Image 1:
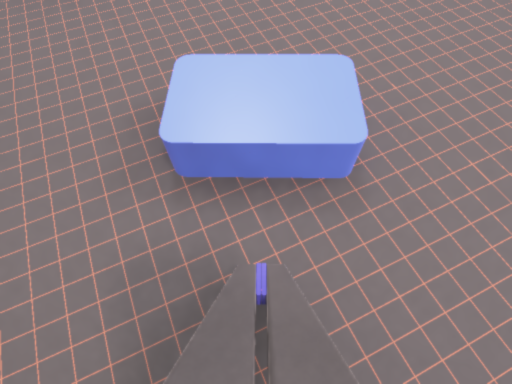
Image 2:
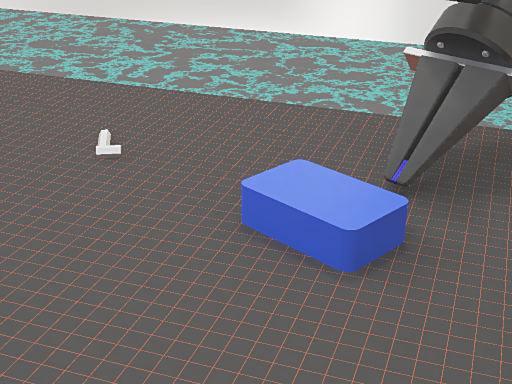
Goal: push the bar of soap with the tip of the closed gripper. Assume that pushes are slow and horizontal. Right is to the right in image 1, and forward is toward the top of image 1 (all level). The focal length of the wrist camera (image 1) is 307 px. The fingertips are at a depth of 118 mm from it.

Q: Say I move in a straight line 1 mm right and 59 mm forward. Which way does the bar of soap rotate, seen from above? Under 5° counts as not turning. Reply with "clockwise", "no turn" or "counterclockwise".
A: no turn

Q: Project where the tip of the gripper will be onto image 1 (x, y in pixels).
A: (261, 146)

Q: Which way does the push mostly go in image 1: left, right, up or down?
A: up

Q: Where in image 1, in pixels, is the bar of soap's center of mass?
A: (262, 114)

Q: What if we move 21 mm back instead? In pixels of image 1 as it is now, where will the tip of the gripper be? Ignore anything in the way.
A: (261, 328)

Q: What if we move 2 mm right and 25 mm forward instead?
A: (265, 210)

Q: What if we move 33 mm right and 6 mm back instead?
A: (350, 283)
